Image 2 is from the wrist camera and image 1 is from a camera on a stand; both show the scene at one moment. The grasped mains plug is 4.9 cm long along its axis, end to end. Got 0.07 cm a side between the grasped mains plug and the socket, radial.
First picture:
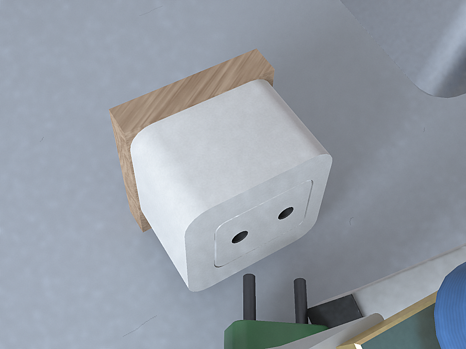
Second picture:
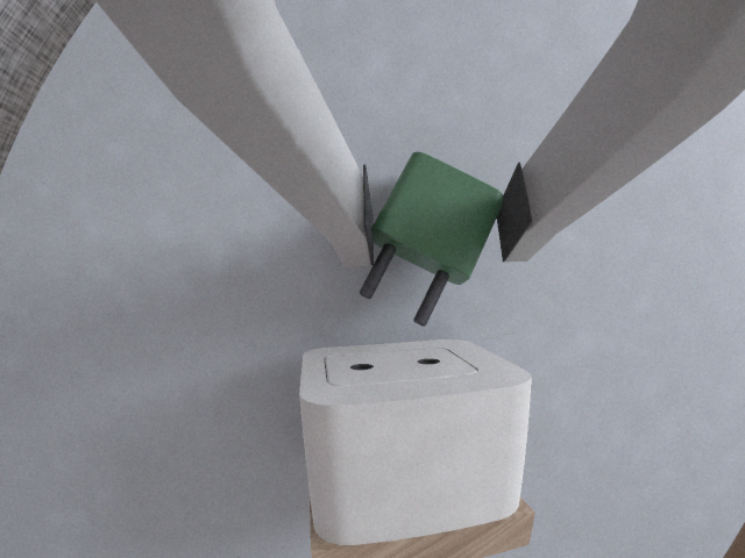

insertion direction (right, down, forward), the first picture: [-0.52, -0.71, 0.48]
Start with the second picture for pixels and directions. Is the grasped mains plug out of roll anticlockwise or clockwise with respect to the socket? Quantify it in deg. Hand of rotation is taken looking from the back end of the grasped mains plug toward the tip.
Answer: clockwise, 12 degrees
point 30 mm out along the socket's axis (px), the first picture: (313, 294)
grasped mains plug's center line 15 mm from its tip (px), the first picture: (276, 319)
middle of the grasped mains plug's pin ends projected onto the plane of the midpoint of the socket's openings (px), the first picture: (255, 249)
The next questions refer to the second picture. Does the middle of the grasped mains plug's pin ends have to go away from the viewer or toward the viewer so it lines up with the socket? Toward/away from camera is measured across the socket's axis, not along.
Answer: toward
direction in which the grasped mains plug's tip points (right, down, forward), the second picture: [-0.46, 0.88, -0.15]
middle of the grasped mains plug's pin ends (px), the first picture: (274, 277)
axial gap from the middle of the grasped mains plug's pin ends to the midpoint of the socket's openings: 13.1 mm
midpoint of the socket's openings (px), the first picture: (263, 225)
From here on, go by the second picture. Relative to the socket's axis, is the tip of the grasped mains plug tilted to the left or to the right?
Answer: left
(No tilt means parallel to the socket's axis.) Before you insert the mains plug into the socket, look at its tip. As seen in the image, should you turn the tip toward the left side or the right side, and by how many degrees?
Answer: The right side, 29 degrees
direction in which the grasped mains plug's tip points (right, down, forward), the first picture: [0.00, -0.88, 0.47]
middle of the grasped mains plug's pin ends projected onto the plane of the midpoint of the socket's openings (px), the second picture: (392, 351)
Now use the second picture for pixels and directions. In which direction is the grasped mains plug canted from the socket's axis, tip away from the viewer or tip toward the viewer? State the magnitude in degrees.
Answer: toward, 14 degrees
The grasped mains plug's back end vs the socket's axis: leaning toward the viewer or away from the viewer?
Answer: away
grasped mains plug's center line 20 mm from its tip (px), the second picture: (419, 254)
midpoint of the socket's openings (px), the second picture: (395, 364)
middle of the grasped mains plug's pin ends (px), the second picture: (391, 310)
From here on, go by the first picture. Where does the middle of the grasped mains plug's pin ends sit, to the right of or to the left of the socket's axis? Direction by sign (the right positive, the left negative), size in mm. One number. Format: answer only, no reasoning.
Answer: -7.3
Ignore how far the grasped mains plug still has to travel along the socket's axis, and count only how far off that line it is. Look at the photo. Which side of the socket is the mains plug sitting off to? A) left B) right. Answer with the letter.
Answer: A
